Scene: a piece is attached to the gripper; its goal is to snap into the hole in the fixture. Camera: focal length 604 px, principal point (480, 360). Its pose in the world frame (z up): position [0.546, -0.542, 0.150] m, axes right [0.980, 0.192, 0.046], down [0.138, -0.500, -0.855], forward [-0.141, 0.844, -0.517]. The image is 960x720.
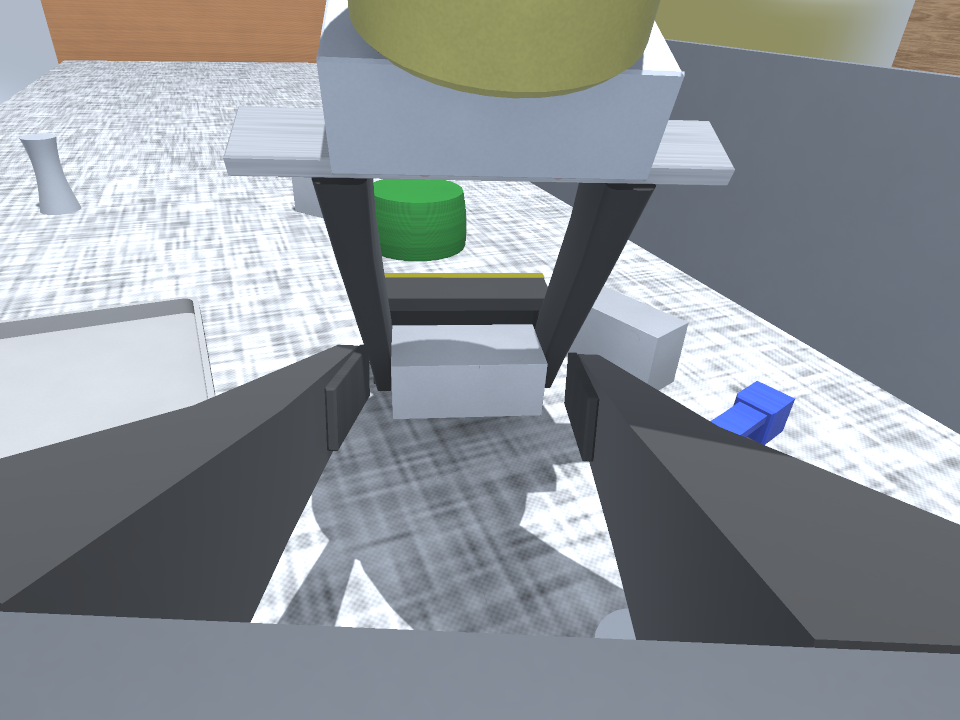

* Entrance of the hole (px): (461, 342)
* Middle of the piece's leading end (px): (462, 349)
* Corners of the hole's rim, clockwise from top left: (383, 311), (538, 310), (532, 370), (386, 373)
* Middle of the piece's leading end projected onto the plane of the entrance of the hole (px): (462, 347)
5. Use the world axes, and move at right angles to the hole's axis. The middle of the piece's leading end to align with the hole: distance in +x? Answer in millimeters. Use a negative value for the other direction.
-0.3
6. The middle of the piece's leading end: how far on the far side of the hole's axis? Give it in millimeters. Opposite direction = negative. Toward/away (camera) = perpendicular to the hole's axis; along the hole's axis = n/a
2.3
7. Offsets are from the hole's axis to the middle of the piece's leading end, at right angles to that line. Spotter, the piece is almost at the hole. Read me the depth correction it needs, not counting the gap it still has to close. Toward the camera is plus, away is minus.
+2.3 mm
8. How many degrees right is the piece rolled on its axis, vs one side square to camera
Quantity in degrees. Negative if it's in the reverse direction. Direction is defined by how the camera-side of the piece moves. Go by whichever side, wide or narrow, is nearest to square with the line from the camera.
9.7
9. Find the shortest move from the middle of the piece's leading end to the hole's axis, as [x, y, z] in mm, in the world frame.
[-0.3, -0.1, 2.3]
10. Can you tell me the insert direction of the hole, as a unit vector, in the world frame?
[-0.29, 0.96, 0.00]
